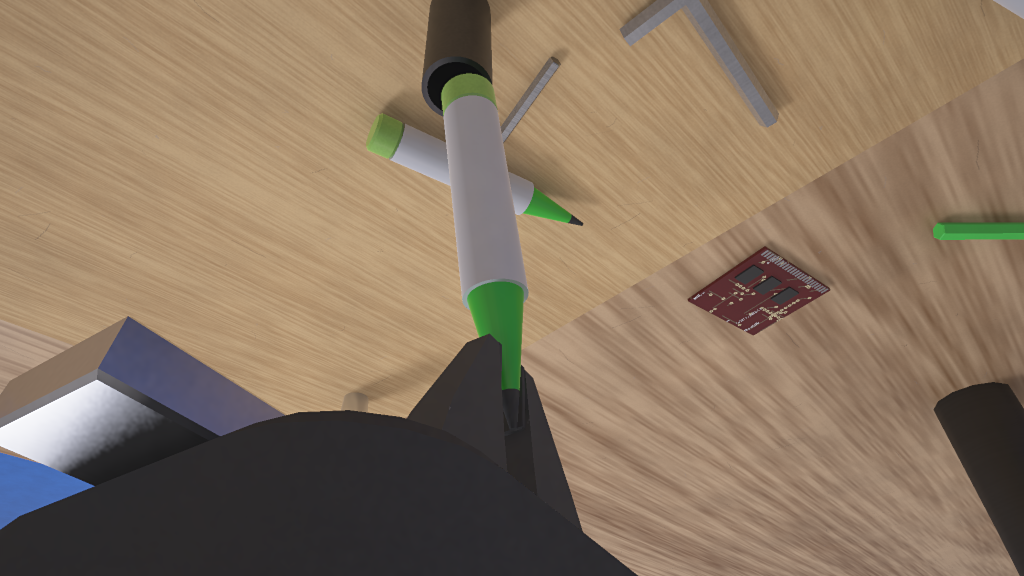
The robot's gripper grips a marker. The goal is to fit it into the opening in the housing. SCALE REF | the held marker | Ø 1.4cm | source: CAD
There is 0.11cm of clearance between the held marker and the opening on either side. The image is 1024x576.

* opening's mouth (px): (457, 89)
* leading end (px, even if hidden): (467, 93)
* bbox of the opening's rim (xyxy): [427, 61, 487, 115]
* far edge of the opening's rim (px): (456, 115)
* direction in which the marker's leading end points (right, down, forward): [-0.13, -0.84, 0.53]
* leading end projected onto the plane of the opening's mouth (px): (467, 84)
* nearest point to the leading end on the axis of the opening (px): (456, 98)

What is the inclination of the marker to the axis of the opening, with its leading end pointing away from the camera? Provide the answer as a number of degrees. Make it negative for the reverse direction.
-7.4

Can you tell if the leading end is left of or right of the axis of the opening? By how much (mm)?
3 mm right

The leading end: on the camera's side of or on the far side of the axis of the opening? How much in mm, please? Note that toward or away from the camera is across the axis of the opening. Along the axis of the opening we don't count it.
2 mm to the camera's side

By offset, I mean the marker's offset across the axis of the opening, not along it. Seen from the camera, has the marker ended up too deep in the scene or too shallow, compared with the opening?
Too shallow

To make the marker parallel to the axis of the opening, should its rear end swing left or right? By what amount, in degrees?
6.1° left

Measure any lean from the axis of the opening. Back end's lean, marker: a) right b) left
a
